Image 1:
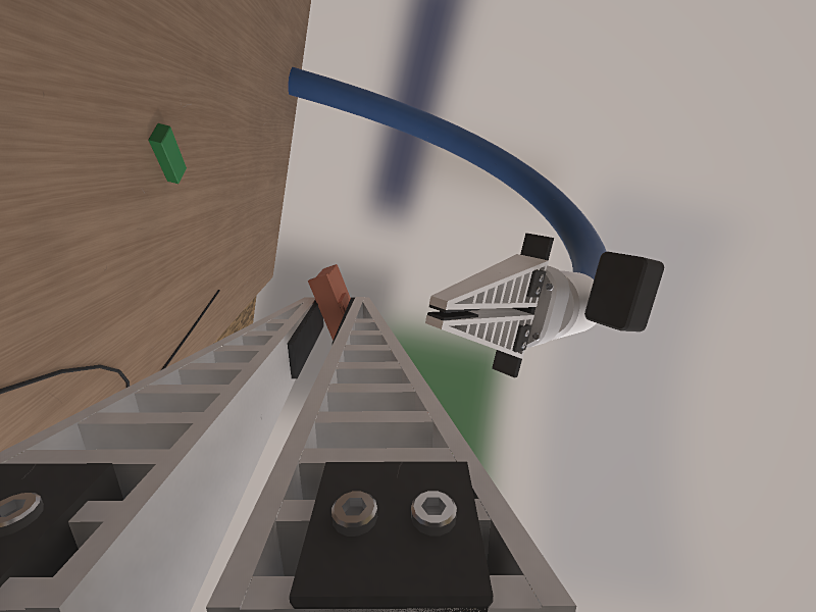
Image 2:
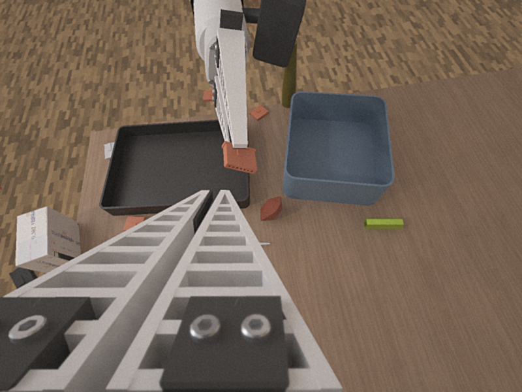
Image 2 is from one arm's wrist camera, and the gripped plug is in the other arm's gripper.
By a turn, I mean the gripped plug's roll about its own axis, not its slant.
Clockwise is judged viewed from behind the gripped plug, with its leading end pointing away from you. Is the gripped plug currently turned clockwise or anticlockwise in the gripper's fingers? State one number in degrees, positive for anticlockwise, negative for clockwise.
18

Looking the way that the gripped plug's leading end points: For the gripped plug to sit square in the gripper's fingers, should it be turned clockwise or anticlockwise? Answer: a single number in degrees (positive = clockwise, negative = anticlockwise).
18

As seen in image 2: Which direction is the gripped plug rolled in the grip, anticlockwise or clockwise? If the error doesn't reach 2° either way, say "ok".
clockwise
